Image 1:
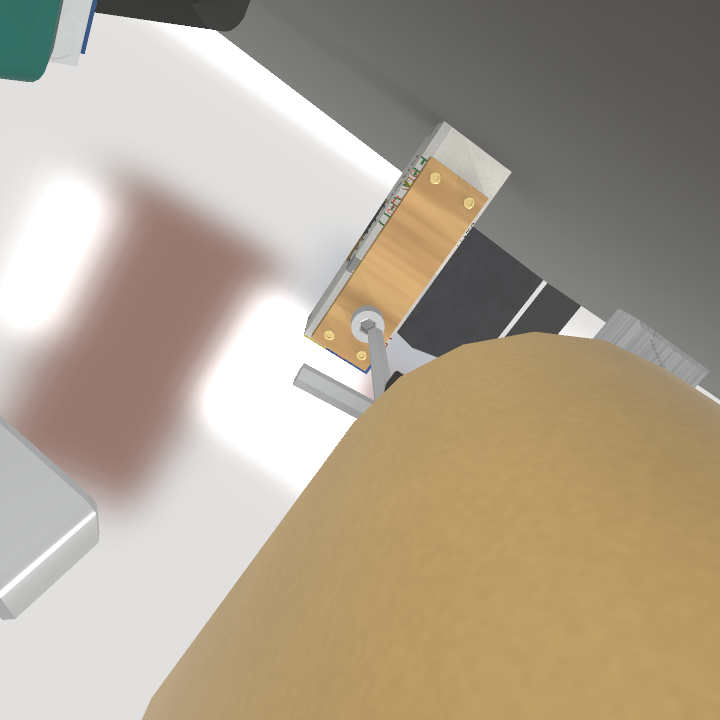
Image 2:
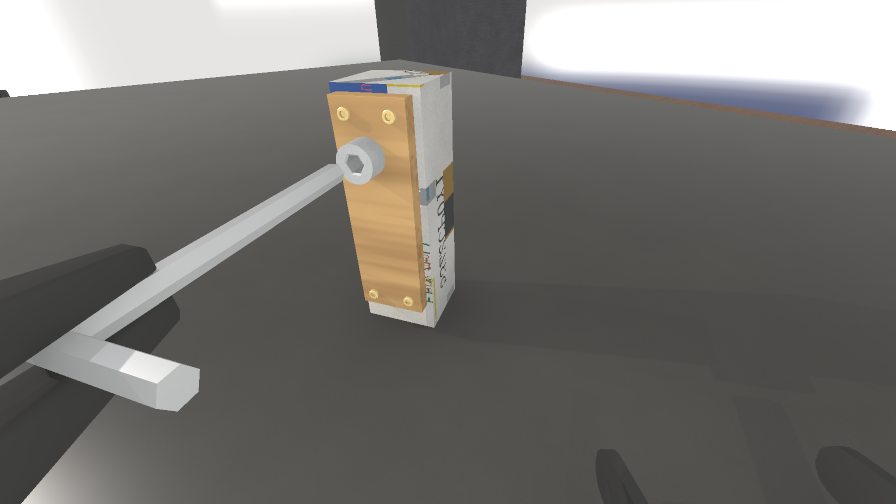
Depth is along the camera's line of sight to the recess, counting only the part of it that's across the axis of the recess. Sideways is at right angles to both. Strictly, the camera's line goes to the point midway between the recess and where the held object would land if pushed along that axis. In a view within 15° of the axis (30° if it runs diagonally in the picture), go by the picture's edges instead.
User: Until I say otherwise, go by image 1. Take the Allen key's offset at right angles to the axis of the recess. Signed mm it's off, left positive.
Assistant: -2.4 mm

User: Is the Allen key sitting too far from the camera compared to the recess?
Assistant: Yes

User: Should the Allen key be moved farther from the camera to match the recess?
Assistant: No
